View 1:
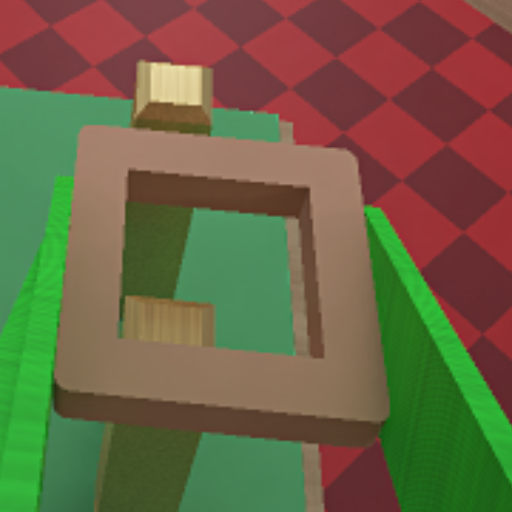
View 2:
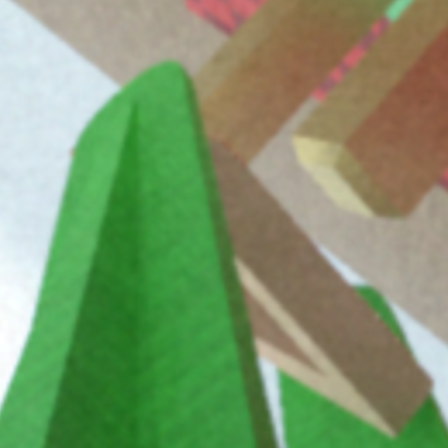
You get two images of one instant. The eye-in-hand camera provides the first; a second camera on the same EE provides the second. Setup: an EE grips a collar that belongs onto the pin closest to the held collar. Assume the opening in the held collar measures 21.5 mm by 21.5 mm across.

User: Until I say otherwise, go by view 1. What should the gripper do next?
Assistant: It's lined up and straight, so slide it straight on.
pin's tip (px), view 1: (171, 333)
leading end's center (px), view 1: (211, 288)
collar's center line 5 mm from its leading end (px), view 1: (217, 264)
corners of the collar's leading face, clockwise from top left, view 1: (77, 155), (344, 181), (376, 451), (50, 418)
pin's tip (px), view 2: (336, 188)
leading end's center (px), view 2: (254, 235)
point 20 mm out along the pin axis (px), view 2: (217, 325)
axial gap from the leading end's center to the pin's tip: 10 mm
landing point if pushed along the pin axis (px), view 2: (315, 165)
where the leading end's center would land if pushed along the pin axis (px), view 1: (199, 333)
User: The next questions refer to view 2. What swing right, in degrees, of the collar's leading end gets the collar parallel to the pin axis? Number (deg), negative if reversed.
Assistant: 0
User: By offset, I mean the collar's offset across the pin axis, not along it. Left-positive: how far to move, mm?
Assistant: -3 mm
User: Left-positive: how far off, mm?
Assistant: 3 mm
